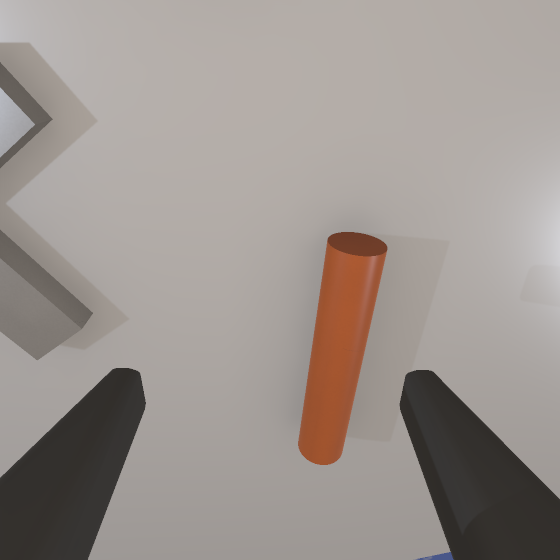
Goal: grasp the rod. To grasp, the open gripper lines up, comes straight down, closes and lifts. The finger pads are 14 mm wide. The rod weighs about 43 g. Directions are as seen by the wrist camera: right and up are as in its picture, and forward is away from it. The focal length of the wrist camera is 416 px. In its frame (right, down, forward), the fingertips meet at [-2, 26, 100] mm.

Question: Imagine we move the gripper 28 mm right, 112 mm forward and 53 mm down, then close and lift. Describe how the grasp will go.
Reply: It's held firmly, and lifts cleanly.

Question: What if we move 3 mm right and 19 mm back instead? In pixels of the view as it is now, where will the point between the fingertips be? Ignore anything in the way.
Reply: [288, 416]

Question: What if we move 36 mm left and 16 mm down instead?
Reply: [121, 456]

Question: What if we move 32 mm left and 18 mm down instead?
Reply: [139, 462]

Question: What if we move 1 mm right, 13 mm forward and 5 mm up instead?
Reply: [278, 359]
